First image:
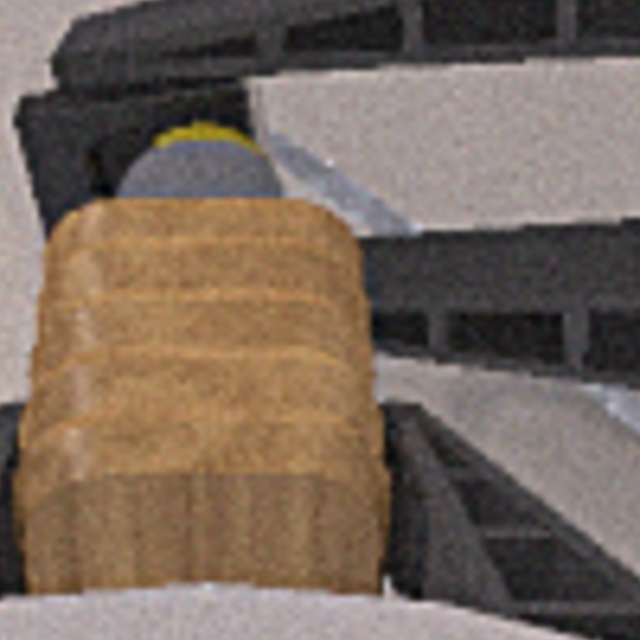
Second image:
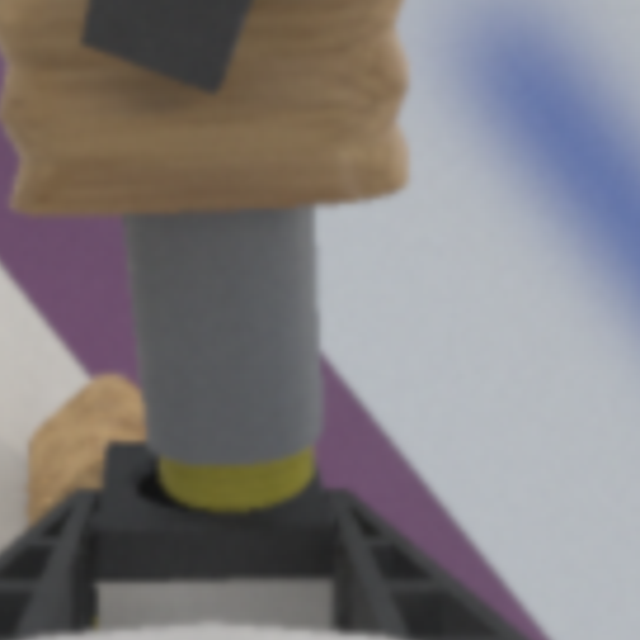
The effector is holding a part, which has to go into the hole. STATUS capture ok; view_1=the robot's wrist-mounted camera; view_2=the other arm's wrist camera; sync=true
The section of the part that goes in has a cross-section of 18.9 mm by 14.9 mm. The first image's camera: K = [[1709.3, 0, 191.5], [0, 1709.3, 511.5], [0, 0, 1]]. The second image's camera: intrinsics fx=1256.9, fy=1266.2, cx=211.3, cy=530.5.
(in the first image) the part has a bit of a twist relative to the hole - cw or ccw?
cw
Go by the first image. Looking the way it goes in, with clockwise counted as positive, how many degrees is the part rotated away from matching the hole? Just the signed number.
+10.2
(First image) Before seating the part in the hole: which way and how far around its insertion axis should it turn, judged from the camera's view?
counterclockwise 10.2°
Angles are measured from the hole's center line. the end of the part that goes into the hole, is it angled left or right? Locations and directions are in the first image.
left
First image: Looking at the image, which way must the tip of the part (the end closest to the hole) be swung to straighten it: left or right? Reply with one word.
right
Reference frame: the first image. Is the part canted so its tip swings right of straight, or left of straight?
Left
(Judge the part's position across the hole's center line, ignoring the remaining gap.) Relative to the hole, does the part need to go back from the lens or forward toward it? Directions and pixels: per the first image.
Back from the lens, 5.4 mm.
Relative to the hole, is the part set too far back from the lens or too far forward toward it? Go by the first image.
Too far forward toward the lens, 5.4 mm.
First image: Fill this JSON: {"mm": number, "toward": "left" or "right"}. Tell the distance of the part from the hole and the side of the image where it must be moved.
{"mm": 6.5, "toward": "left"}
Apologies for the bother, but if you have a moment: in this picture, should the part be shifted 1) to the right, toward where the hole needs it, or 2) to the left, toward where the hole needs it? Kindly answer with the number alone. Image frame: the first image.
2
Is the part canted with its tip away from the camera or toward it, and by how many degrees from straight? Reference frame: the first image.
Tip toward the camera, 3.5°
